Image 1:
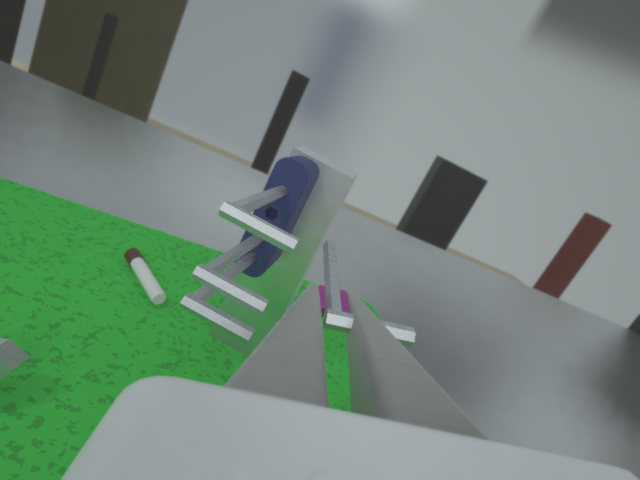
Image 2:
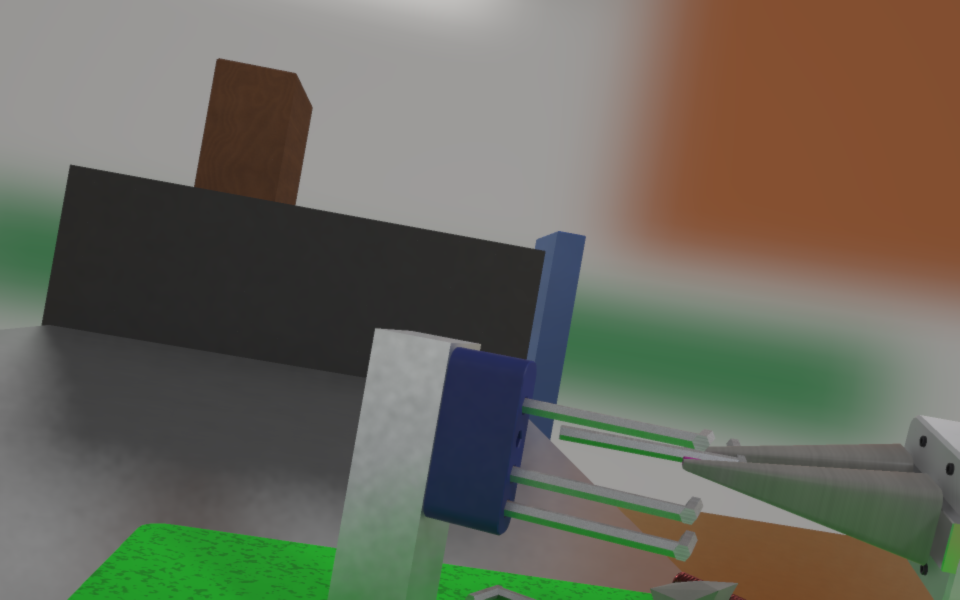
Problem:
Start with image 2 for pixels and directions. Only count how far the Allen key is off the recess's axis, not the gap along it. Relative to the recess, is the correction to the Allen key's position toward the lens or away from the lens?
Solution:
Toward the lens
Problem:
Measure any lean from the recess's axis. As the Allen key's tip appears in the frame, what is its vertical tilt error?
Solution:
Tip tilted down
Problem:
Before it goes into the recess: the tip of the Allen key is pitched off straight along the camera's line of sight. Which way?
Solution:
Toward the lens
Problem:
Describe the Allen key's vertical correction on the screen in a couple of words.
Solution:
Move it down
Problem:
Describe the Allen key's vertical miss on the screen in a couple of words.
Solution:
Too far up
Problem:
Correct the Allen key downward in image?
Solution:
Yes
